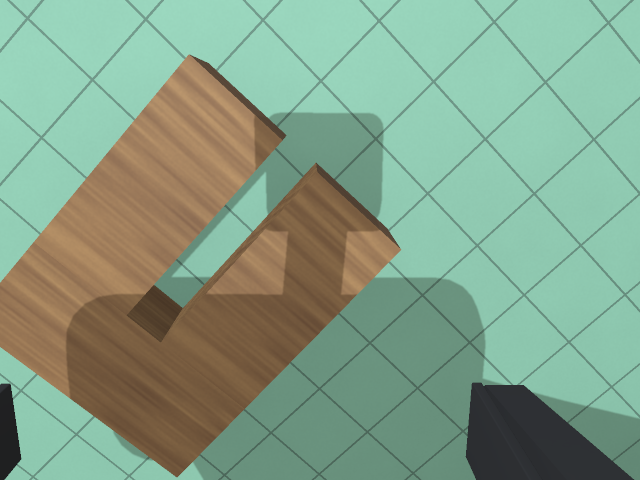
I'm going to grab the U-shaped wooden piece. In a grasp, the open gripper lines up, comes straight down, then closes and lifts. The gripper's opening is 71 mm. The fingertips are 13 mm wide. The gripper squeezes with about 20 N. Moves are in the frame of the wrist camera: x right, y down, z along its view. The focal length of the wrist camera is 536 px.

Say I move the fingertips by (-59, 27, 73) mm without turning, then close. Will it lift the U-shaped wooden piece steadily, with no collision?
No.

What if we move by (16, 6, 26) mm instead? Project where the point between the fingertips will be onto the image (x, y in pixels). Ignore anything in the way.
(340, 408)

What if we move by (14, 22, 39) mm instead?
(328, 459)

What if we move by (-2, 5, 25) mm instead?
(252, 403)
